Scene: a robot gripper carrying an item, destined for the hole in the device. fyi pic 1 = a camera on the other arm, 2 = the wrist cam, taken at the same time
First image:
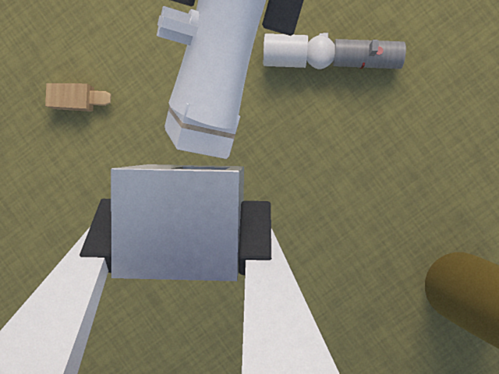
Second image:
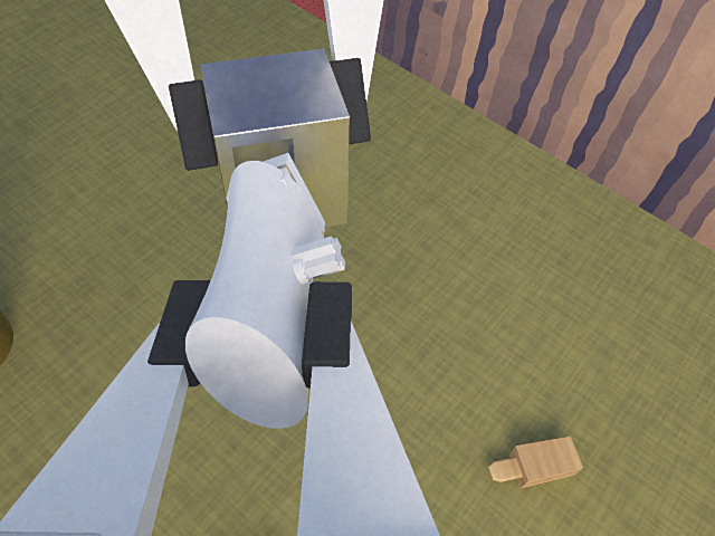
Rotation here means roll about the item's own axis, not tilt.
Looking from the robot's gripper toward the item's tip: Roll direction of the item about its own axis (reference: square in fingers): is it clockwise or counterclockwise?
counterclockwise

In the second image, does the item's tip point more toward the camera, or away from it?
away

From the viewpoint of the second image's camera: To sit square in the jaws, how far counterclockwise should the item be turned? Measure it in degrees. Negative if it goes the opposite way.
-22

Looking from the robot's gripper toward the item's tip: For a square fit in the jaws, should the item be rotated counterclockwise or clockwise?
clockwise

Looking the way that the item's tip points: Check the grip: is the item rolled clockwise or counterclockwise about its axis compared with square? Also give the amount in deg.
22 degrees counterclockwise
